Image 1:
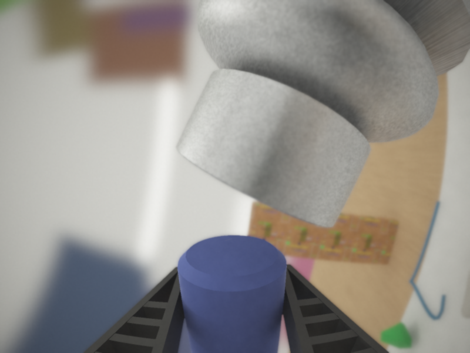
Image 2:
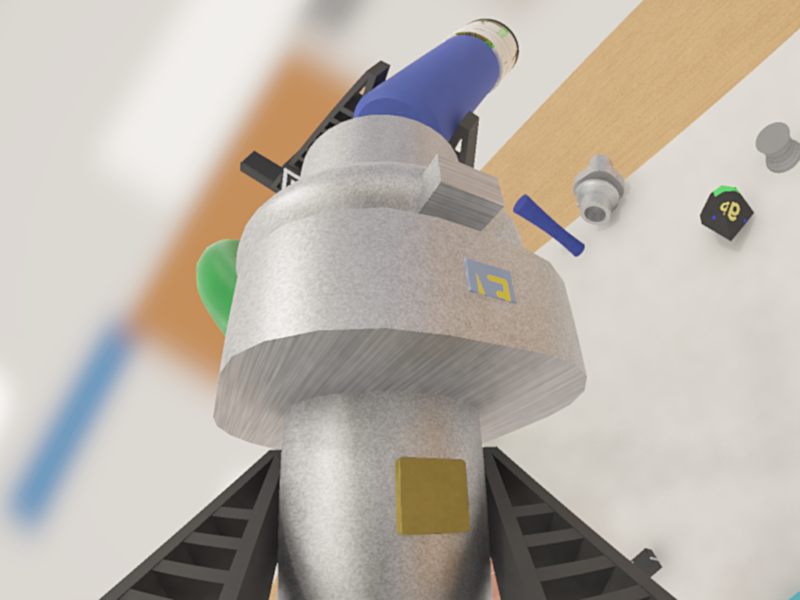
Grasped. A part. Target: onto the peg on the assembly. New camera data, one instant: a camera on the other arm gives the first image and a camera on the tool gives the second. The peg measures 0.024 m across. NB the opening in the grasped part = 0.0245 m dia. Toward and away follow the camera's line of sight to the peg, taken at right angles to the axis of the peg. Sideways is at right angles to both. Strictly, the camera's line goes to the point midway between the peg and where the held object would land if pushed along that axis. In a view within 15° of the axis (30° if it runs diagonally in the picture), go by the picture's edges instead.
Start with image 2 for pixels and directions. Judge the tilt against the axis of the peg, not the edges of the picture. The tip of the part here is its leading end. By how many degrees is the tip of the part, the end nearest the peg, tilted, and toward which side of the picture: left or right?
26° to the left

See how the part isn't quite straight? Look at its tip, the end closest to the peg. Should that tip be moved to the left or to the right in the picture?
Right

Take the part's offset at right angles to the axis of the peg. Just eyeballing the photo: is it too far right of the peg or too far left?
It's too far right.
